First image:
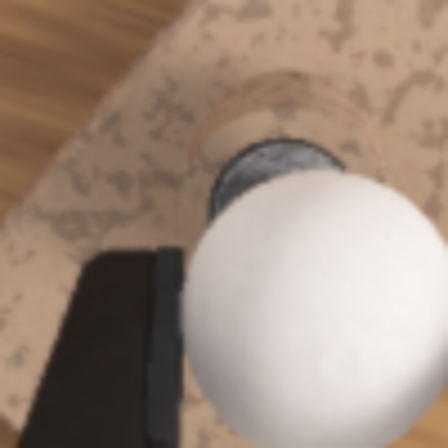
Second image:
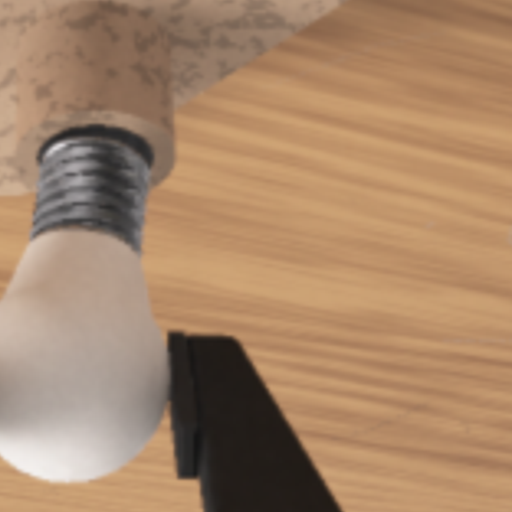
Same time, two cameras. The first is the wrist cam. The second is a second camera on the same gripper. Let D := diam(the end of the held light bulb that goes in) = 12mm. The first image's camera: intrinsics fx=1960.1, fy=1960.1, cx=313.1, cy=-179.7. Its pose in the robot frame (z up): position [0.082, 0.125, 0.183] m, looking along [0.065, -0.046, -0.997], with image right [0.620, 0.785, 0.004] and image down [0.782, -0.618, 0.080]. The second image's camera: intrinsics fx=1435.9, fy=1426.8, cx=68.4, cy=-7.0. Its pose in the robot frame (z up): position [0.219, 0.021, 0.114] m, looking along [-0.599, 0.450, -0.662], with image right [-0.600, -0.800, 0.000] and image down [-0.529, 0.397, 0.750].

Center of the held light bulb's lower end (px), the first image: (283, 211)
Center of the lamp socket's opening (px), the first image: (284, 212)
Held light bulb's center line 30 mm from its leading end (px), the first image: (331, 340)
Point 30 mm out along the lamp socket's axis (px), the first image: (279, 338)
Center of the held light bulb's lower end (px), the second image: (95, 166)
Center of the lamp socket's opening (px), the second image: (95, 158)
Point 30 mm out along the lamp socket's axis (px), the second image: (99, 422)
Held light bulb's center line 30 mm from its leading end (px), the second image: (62, 427)
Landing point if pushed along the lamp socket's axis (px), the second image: (95, 160)
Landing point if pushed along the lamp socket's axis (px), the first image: (283, 209)
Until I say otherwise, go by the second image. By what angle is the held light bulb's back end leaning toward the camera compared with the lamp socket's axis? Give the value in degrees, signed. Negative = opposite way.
1
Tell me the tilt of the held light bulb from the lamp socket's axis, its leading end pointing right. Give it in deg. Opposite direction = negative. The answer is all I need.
7
